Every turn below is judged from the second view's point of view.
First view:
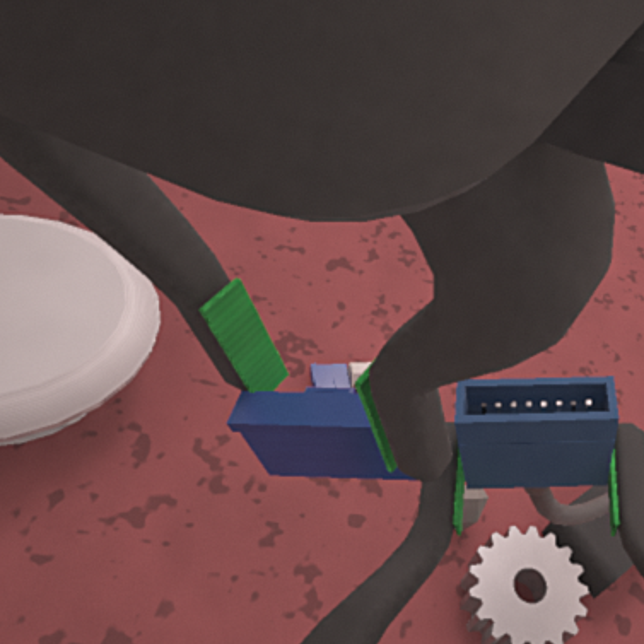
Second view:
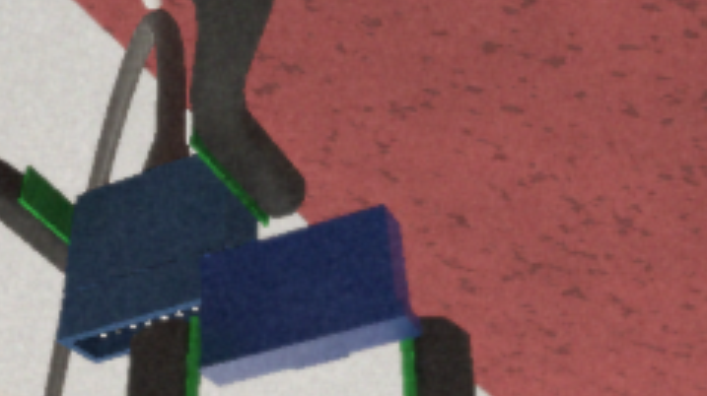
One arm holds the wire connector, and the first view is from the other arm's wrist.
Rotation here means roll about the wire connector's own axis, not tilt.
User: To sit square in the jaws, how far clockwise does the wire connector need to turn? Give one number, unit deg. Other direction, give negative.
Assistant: 24

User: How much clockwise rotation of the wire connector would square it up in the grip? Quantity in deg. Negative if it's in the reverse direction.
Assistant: 24
